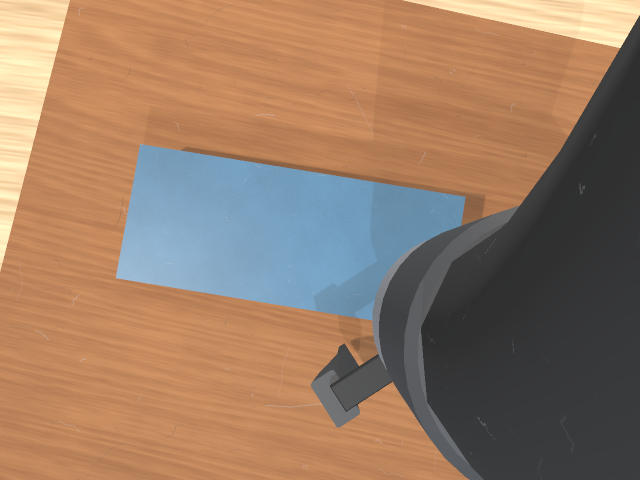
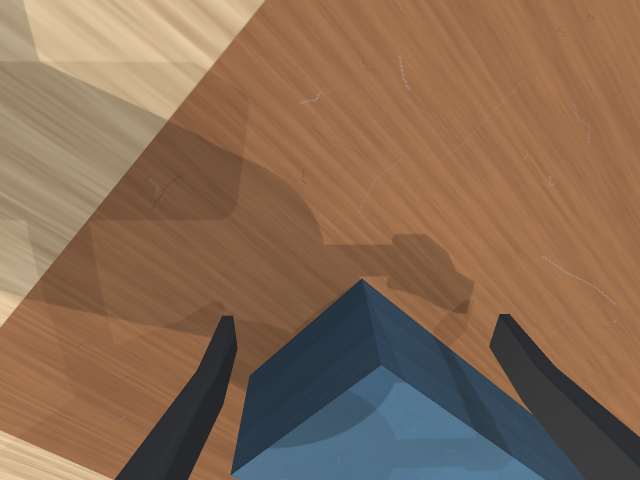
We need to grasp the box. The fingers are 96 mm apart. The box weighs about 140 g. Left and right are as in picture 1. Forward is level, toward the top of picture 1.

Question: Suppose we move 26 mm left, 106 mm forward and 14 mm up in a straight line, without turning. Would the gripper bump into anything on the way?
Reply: Yes
